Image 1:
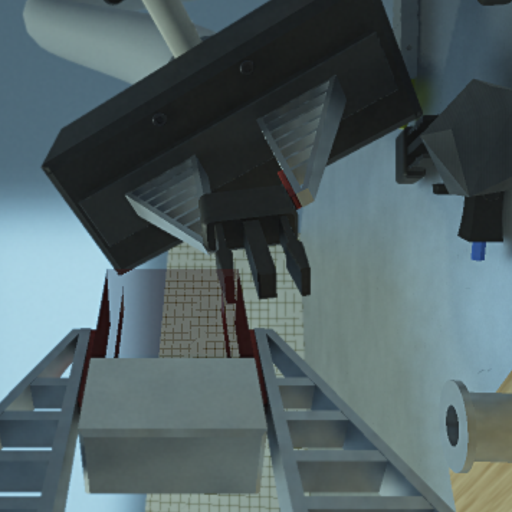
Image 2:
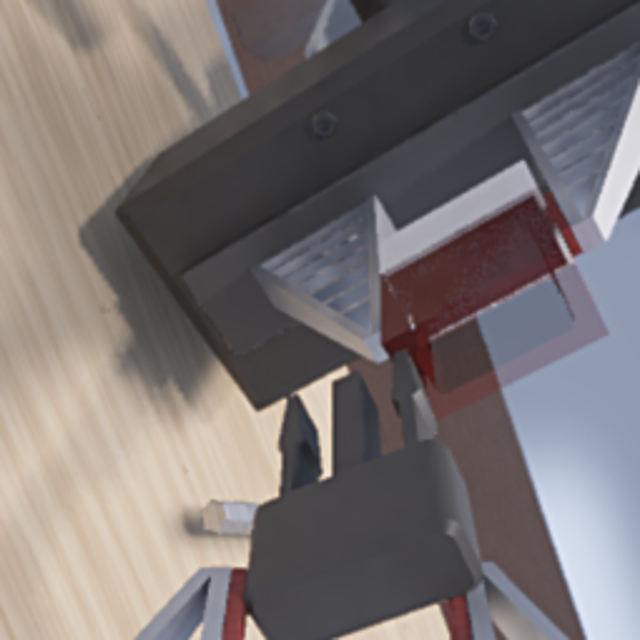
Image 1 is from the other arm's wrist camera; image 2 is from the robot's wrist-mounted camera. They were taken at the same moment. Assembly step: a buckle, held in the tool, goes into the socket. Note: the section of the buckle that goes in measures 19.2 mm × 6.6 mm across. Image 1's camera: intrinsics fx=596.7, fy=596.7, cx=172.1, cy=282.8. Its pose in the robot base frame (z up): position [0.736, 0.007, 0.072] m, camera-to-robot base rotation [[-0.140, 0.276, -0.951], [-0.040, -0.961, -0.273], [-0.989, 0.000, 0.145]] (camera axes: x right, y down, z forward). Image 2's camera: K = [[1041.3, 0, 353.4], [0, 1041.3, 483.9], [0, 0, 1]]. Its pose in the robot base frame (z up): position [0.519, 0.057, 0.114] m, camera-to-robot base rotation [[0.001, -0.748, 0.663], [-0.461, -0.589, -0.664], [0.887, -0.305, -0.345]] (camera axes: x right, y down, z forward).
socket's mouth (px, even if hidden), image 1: [172, 297]
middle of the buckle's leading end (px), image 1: [267, 286]
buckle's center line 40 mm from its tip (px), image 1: [243, 209]
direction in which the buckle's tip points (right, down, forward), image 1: [0.02, 0.50, -0.87]
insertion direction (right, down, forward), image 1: [0.00, 0.53, -0.85]
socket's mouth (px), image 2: [494, 339]
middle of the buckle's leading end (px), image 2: [355, 393]
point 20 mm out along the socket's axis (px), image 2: [511, 408]
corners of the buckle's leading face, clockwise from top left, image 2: [285, 397], [406, 348], [425, 390], [306, 437]
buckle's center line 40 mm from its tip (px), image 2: [362, 578]
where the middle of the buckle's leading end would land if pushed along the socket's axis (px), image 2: [355, 392]
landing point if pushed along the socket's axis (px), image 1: [268, 287]
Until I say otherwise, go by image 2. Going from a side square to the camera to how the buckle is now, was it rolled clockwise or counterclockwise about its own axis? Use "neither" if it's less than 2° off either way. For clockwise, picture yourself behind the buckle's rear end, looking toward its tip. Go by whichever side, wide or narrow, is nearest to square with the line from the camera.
counterclockwise
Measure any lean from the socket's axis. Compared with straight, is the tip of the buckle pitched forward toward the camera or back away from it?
The tip is pitched forward toward the camera.
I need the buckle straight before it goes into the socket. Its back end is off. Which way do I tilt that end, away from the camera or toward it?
Toward the camera.
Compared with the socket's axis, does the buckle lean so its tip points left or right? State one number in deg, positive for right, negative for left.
-2
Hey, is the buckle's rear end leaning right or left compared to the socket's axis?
right
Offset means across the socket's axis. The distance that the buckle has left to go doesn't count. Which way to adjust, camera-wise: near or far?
Near.
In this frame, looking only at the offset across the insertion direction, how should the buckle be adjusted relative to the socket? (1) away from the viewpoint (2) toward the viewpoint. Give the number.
2
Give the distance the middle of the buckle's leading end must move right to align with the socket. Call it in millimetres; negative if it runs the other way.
18.6
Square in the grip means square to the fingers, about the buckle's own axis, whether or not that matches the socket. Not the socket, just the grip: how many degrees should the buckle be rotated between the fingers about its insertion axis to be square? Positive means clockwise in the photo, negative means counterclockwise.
24°
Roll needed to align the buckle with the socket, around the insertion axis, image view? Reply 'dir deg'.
ccw 7
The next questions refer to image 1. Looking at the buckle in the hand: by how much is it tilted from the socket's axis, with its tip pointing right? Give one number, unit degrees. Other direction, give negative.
1
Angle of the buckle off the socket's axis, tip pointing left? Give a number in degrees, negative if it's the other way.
-1
